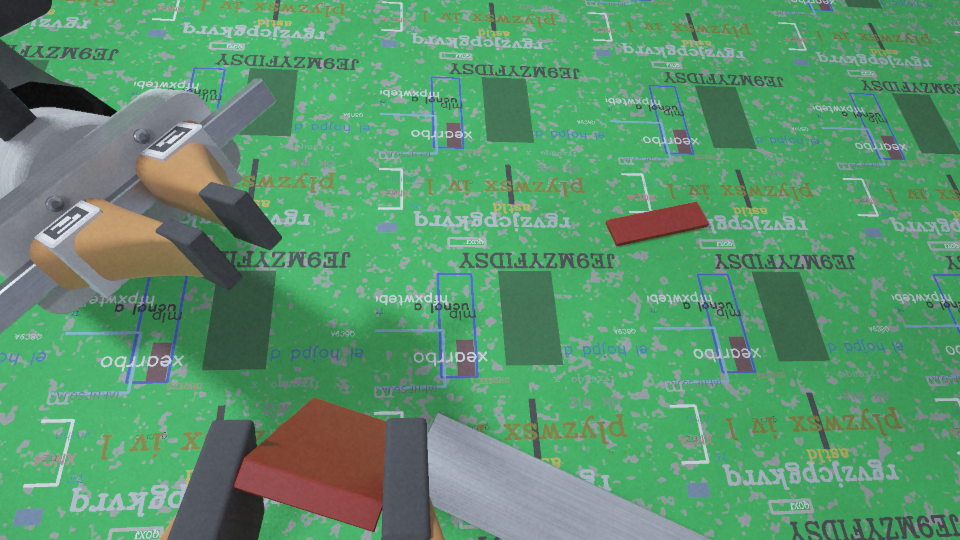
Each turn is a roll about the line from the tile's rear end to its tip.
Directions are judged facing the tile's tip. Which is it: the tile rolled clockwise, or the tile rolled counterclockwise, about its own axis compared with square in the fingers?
counterclockwise
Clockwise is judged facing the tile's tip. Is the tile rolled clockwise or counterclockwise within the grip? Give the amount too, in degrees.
counterclockwise, 19°
